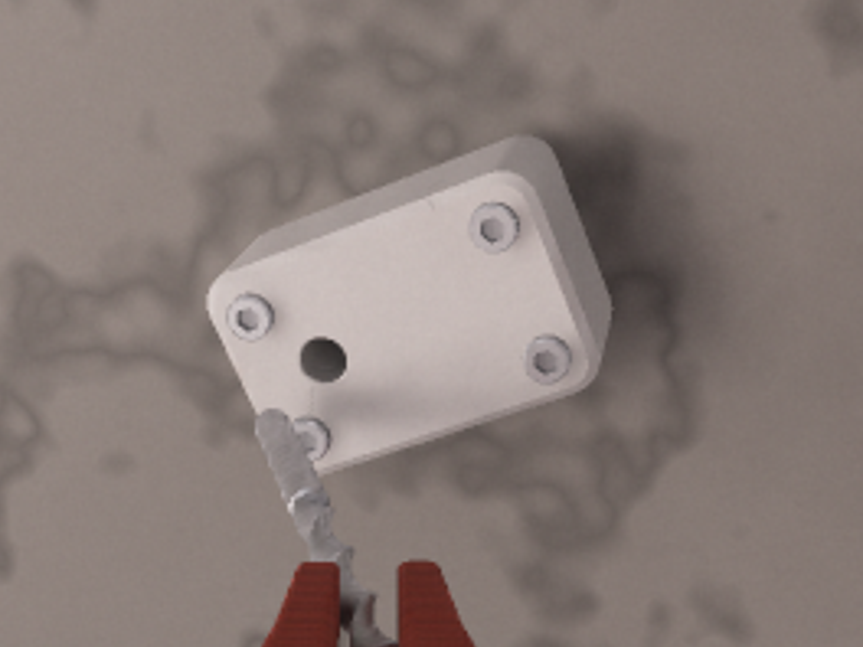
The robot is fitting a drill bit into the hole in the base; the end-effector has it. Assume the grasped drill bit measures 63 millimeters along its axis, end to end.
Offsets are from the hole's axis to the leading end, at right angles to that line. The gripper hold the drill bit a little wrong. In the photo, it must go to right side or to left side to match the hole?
Right side

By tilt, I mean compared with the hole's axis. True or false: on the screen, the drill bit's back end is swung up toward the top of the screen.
True

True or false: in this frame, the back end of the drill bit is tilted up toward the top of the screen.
True

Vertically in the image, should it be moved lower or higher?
Higher

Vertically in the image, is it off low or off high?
Low

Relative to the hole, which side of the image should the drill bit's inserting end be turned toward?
Right

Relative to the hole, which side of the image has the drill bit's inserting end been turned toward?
Left

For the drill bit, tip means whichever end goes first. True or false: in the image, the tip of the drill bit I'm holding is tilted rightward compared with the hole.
False
